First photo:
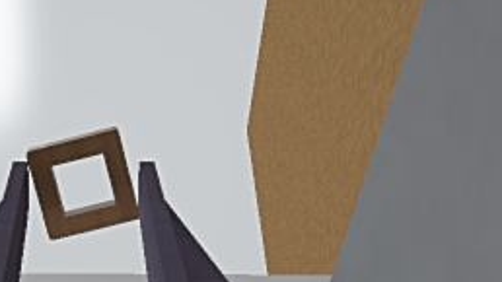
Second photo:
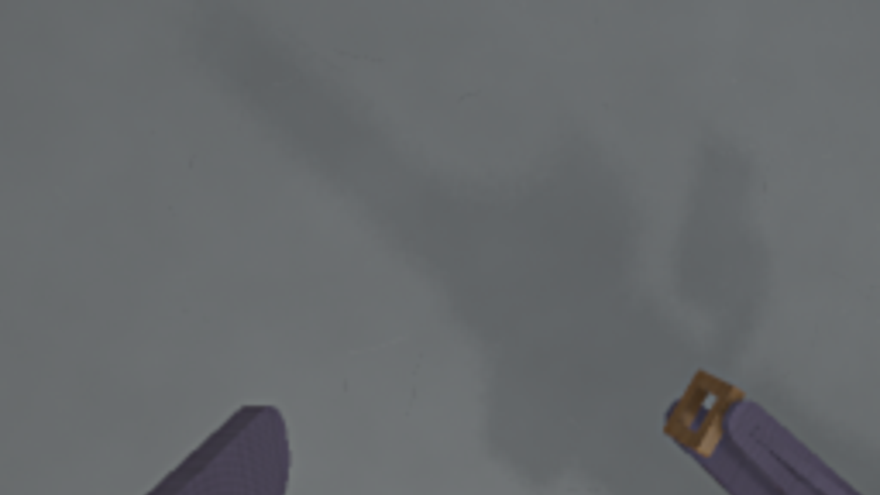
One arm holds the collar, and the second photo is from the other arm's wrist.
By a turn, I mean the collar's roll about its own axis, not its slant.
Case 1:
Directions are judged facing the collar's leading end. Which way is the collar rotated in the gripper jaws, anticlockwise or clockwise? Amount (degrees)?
clockwise, 14.5°

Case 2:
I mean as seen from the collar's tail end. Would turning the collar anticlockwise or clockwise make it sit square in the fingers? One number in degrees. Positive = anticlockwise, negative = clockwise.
-14.5

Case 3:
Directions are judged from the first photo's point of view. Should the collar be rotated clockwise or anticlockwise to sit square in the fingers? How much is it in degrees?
clockwise, 14.5°
